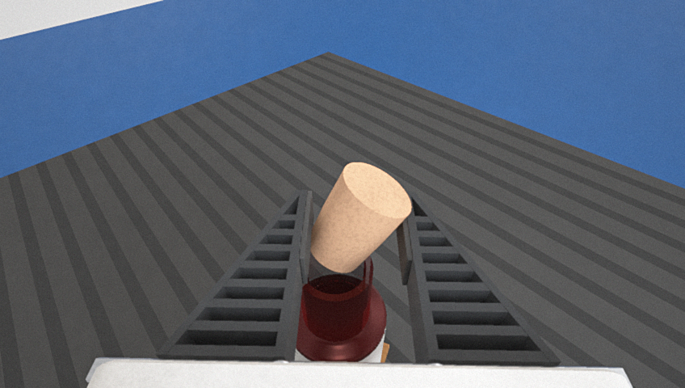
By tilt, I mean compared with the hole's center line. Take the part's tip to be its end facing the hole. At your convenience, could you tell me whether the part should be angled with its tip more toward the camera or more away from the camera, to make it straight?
Away
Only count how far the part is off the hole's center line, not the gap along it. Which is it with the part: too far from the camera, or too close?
Too close to the camera, 1.0 mm.
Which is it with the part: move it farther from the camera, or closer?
Move it farther from the camera, 1.0 mm.
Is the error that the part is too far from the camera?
No
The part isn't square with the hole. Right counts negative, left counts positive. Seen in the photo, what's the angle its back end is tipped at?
-28.2°
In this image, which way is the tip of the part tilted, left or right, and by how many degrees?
Left, 28.2 degrees
